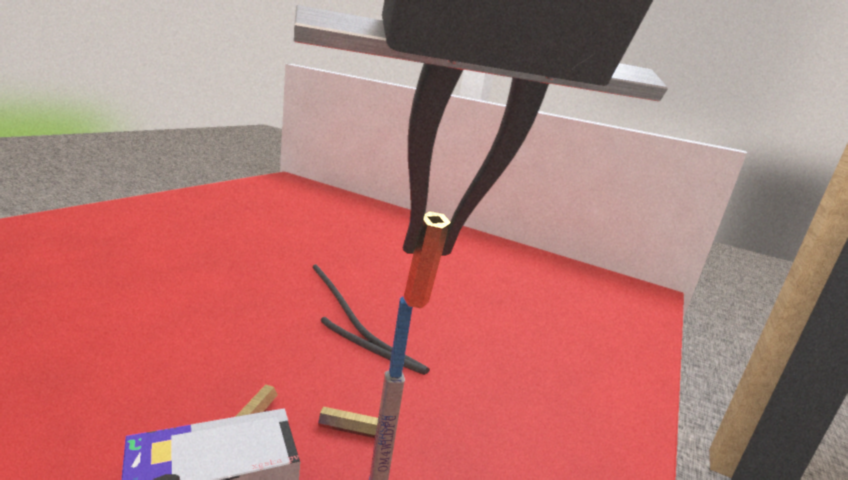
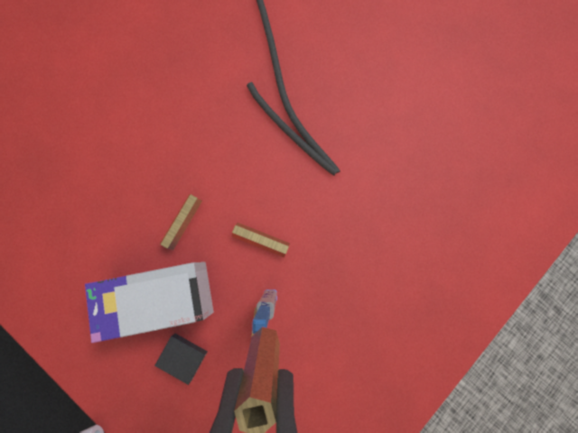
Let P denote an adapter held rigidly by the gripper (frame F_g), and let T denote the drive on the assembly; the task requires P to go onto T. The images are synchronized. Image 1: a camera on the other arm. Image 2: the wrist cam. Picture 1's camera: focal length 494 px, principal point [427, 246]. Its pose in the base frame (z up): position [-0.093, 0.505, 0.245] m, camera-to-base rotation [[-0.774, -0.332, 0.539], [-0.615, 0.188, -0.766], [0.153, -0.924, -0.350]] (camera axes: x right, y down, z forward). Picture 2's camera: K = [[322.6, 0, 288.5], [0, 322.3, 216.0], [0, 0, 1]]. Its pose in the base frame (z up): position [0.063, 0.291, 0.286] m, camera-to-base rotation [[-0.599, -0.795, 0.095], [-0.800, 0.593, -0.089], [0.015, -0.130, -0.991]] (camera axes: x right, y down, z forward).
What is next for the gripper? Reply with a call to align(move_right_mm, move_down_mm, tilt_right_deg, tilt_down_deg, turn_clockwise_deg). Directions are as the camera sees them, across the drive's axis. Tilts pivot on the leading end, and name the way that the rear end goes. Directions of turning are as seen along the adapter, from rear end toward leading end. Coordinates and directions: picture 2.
align(-3.4, -5.2, 1, -14, 15)
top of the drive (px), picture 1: [406, 298]
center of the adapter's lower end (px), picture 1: [416, 300]
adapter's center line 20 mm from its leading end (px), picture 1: [423, 269]
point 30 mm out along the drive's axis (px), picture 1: [415, 244]
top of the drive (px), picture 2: [258, 327]
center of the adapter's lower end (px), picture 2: [265, 339]
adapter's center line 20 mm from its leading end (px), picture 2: [262, 364]
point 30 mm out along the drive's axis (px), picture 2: [252, 344]
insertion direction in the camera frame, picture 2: [-0.01, 0.13, 0.99]
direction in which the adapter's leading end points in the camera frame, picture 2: [0.00, -0.11, 0.99]
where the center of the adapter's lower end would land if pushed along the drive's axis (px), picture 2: [266, 338]
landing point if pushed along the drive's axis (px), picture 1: [415, 303]
